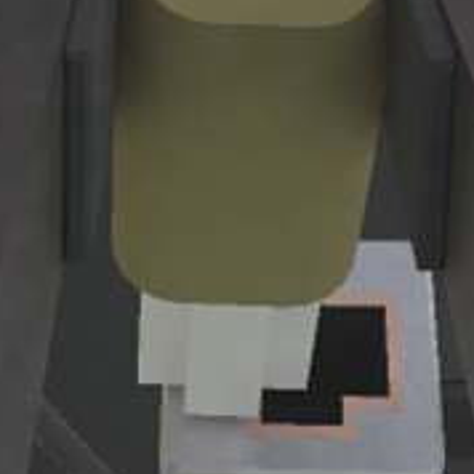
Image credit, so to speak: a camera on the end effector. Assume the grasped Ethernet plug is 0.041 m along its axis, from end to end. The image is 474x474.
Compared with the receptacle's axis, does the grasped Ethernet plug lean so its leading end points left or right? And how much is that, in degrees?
Left, 2 degrees
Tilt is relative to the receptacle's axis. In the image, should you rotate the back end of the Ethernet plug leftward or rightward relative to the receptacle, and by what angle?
Leftward, 2°
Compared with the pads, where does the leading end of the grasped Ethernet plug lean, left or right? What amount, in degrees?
Left, 2 degrees
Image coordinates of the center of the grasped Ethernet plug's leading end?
[222, 345]
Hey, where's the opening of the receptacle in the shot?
[301, 349]
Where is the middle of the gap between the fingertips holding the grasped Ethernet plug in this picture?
[251, 11]
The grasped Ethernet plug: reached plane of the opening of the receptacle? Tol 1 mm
Yes
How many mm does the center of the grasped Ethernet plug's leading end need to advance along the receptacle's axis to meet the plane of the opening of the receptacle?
0.3 mm
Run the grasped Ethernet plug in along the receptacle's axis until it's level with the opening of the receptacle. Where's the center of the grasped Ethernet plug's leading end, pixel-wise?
[222, 347]
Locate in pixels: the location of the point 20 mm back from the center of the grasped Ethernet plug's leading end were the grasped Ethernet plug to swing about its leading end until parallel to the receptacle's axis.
[229, 181]
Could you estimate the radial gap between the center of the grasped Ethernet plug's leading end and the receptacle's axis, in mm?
5.6 mm
